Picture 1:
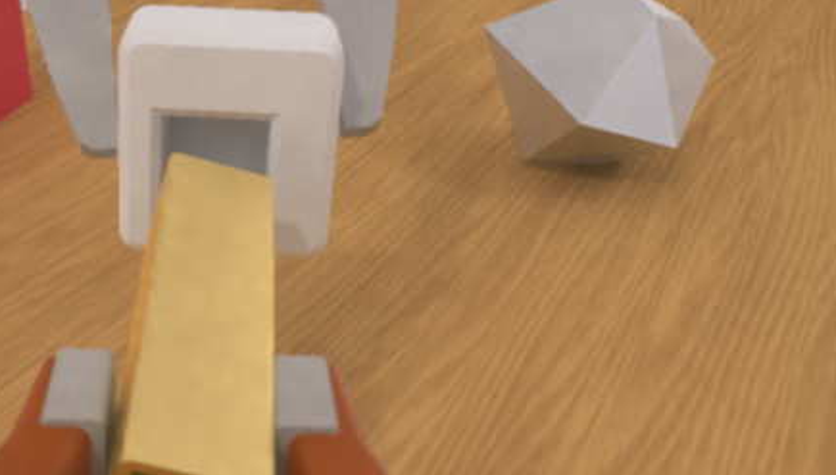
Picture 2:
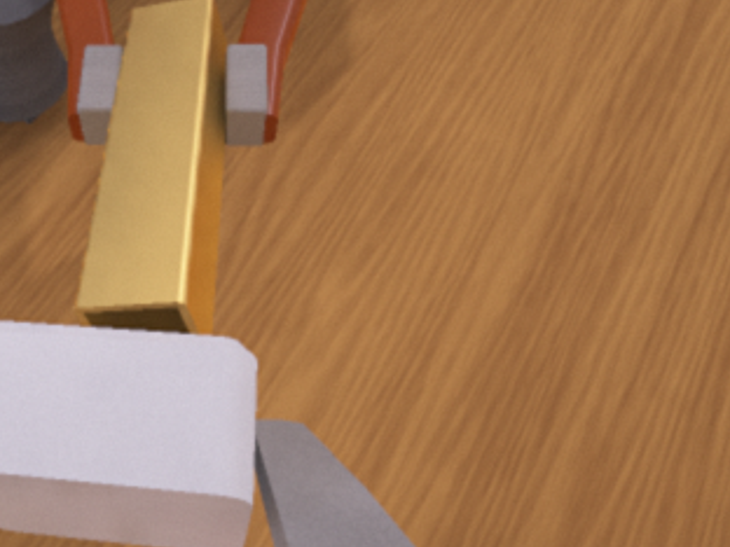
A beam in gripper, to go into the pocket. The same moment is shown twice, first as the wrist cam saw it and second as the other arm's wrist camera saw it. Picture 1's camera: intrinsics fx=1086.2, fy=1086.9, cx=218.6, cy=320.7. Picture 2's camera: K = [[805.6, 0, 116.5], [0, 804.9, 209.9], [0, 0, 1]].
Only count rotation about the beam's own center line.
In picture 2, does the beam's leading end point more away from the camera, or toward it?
toward
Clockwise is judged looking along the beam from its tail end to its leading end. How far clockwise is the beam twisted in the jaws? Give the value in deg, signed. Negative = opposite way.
13
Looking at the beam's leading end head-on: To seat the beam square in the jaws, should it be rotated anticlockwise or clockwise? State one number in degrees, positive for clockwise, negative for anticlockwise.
13
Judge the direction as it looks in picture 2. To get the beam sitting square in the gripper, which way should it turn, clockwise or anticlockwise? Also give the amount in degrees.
clockwise, 13 deg
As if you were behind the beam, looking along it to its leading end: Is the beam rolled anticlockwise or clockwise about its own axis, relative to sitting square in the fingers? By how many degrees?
clockwise, 13 deg
